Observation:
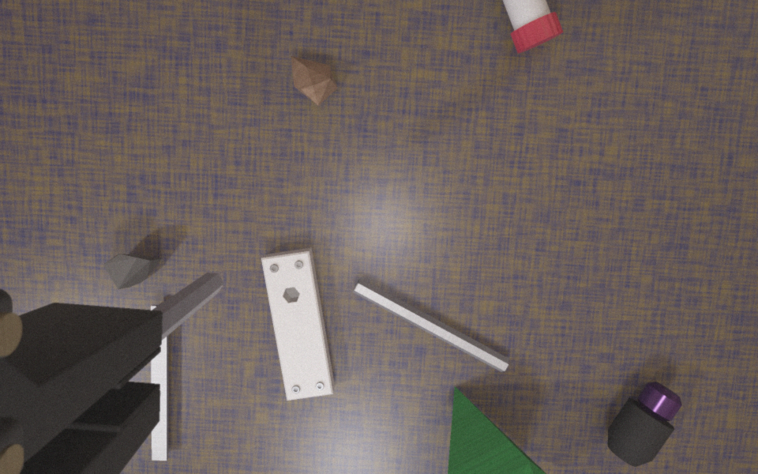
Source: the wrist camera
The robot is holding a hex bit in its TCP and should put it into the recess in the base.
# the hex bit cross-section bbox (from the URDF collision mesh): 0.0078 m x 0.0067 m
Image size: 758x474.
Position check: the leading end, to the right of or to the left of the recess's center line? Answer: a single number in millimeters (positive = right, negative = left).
-15
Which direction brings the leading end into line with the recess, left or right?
right
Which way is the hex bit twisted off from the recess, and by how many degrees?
Clockwise, 13.1°
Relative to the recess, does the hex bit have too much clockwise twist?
Yes.
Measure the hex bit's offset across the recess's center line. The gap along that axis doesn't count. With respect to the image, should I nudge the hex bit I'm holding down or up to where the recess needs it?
down
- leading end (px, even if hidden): (212,282)
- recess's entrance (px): (291,295)
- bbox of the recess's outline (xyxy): [283, 287, 299, 302]
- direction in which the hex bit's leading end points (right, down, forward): [0.00, -0.14, 0.99]
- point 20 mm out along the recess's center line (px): (284,306)
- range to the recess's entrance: 26.4 cm
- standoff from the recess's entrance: 71 mm
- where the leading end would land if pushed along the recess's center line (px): (258,247)
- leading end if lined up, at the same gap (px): (258,346)
